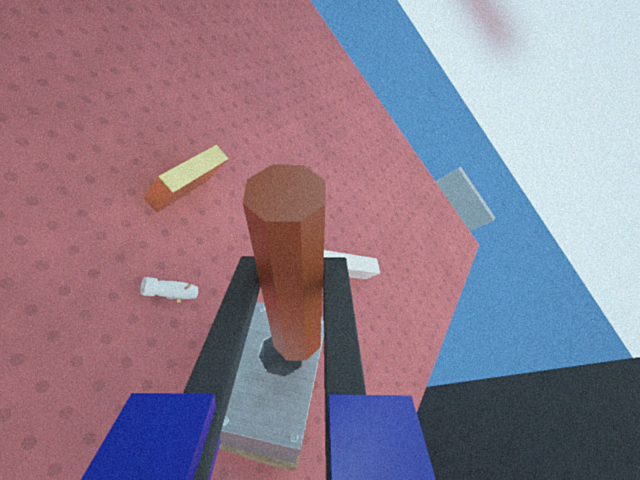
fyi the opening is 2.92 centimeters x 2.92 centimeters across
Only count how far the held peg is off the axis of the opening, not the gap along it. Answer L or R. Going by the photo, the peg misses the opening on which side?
R

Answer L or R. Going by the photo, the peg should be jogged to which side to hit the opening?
L

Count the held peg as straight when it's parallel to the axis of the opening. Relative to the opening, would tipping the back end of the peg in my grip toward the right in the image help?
Yes
